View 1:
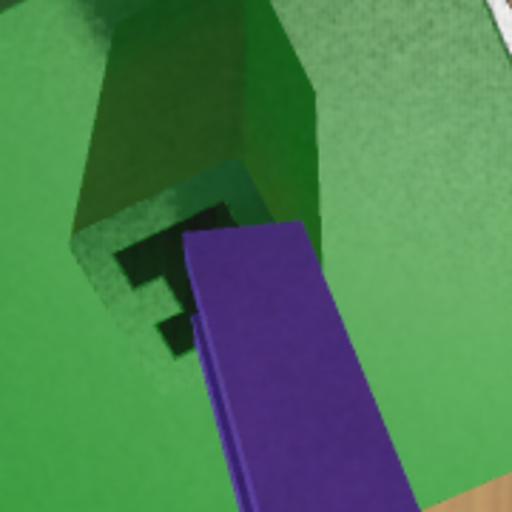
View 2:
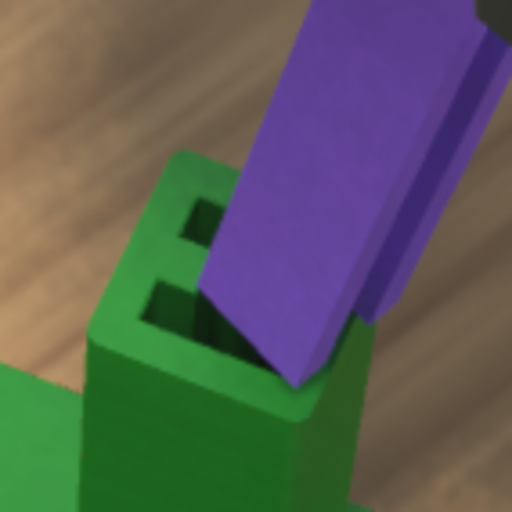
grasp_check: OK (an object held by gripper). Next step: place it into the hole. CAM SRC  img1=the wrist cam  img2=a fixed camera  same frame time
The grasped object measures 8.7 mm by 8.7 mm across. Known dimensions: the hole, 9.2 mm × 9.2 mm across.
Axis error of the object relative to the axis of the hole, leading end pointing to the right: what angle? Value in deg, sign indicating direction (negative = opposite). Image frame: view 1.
-8
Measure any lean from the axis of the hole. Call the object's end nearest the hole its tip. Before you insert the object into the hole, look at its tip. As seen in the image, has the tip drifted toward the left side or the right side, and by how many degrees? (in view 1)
The left side, 8 degrees
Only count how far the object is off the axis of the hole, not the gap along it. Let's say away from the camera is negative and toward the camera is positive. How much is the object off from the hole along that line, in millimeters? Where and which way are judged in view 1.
+1.5 mm
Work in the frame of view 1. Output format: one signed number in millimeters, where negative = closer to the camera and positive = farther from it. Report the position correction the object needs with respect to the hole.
1.5
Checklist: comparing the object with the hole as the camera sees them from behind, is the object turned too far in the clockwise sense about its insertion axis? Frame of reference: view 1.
Yes
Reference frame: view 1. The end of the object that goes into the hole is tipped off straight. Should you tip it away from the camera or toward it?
toward
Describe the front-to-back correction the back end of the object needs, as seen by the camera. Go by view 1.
Leaning away from the camera
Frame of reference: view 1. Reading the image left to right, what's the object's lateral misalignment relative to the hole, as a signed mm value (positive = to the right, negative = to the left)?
+3.5 mm
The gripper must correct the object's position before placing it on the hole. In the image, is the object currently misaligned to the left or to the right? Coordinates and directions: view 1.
To the right
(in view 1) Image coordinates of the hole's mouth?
[199, 282]
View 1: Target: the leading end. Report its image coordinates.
[247, 281]
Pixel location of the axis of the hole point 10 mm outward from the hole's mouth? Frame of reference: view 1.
[194, 340]
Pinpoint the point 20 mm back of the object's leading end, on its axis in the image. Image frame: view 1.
[285, 399]
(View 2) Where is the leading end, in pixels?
[295, 296]
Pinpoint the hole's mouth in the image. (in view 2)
[239, 284]
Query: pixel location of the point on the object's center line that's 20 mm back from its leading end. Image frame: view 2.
[357, 161]
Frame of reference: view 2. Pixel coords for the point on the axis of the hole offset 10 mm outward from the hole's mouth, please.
[248, 204]
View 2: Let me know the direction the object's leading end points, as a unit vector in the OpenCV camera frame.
[-0.16, 0.34, 0.93]
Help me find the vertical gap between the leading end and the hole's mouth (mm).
2.4
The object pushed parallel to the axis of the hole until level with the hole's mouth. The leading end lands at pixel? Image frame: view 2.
[293, 314]
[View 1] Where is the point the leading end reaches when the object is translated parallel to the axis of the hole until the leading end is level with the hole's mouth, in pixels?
[247, 267]
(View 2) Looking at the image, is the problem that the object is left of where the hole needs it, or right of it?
It's right of it.
